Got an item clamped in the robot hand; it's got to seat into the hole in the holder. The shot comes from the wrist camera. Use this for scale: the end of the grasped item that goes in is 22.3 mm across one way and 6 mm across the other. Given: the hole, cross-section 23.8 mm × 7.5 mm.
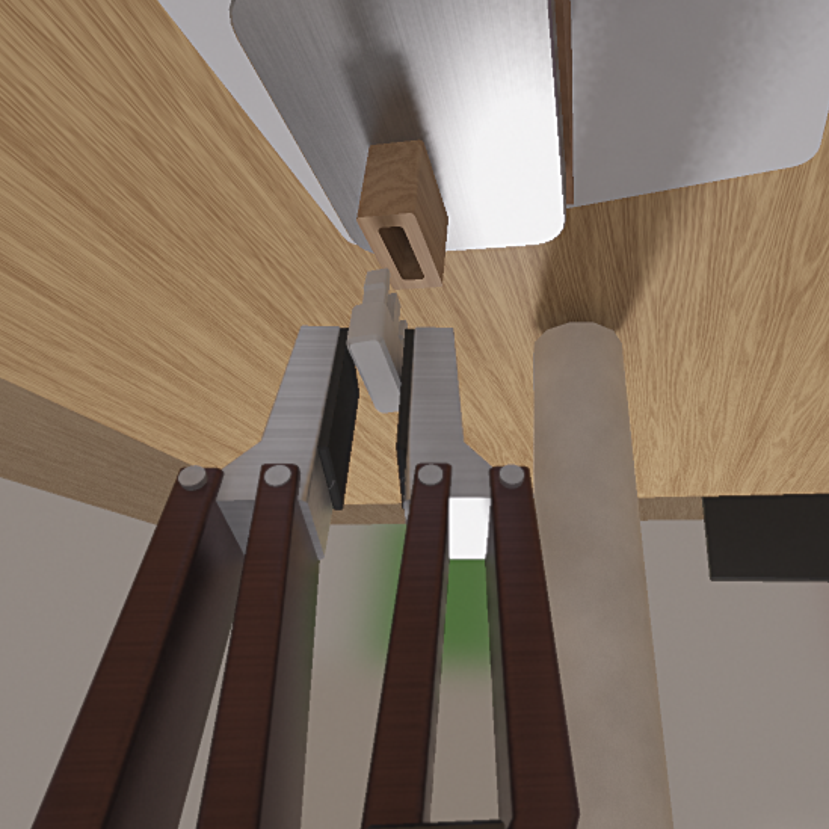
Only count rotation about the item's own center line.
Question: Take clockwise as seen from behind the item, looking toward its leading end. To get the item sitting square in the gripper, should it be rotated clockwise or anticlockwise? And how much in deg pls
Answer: Clockwise, 12°
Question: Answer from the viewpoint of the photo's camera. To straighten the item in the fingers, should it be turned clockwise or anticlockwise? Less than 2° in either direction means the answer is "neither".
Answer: Clockwise
